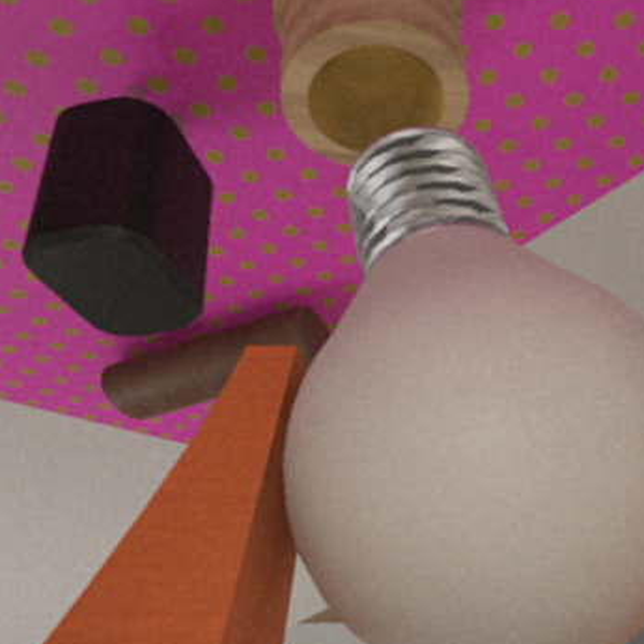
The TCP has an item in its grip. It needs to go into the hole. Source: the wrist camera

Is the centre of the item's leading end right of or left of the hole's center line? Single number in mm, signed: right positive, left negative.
5.7
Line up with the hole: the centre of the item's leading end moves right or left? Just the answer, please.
Left
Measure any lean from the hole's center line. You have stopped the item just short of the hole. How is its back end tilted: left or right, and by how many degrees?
Right, 6°
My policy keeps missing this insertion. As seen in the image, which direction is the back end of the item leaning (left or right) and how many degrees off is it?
Right, 6 degrees
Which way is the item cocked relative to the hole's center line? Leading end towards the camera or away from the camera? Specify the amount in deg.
6 deg away
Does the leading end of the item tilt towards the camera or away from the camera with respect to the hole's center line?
Away
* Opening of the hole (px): (377, 103)
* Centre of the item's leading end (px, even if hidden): (415, 180)
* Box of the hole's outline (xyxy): [307, 44, 445, 154]
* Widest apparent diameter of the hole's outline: 138 px
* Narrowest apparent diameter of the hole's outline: 108 px
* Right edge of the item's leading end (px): (477, 170)
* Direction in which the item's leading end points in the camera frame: [-0.23, -0.76, 0.61]
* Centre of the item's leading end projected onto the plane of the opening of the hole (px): (405, 99)
